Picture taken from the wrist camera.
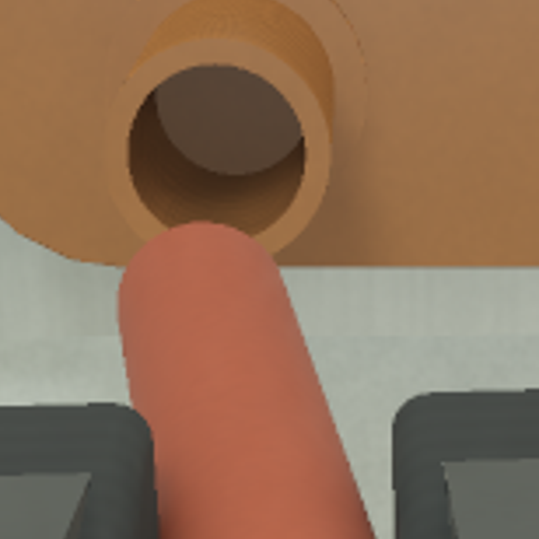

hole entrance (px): [216, 155]
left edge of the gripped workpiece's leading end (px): [127, 305]
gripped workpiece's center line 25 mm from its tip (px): [247, 484]
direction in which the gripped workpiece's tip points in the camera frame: [-0.12, -0.44, 0.89]
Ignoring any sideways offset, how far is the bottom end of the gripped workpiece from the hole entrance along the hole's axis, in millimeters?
Unclear when looking along the axis: about 2 to 17 mm. A side view would settle it.
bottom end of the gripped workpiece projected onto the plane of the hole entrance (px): [213, 254]
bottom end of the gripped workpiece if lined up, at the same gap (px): [204, 195]
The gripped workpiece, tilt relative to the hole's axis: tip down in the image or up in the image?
up
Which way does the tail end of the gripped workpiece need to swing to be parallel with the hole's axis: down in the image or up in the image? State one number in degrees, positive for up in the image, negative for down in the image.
+4
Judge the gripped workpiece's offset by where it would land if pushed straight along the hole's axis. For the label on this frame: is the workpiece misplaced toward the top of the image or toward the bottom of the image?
Bottom
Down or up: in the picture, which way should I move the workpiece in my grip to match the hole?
up
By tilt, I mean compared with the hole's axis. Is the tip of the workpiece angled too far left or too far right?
Too far left
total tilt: 9°
